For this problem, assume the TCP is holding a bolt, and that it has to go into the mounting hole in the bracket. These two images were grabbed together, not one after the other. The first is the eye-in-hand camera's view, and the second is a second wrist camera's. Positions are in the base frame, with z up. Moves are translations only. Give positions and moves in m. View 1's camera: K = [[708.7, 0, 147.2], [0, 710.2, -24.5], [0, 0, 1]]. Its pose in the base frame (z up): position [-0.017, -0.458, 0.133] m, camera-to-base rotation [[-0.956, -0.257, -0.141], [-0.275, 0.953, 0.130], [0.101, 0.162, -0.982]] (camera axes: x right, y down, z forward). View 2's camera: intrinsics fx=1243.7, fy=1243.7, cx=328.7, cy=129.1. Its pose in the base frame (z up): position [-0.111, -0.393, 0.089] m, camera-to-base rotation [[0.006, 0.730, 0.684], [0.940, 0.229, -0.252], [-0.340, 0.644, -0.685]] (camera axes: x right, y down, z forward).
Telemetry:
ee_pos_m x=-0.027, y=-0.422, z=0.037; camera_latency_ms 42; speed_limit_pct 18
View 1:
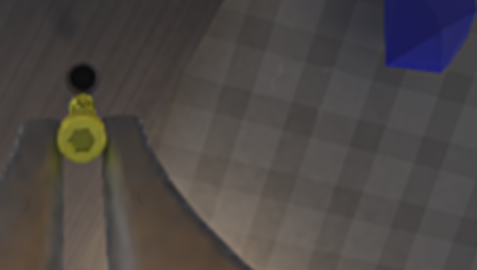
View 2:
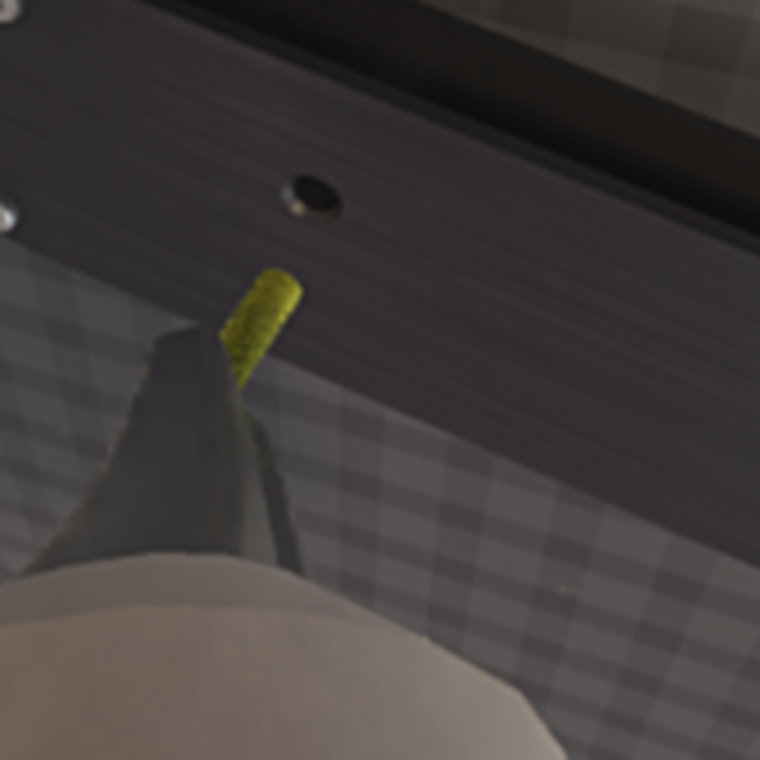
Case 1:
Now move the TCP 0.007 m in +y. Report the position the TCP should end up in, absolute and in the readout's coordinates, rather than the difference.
x=-0.027, y=-0.415, z=0.037
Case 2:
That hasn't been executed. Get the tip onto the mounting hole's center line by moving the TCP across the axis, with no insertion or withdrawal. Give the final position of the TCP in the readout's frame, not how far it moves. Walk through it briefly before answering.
Now at x=-0.027, y=-0.422, z=0.037
Move by x=0.000, y=-0.001, z=0.000
x: -0.027 + 0.000 = -0.027
y: -0.422 - 0.001 = -0.423
z: 0.037 + 0.000 = 0.037
So: x=-0.027, y=-0.423, z=0.037
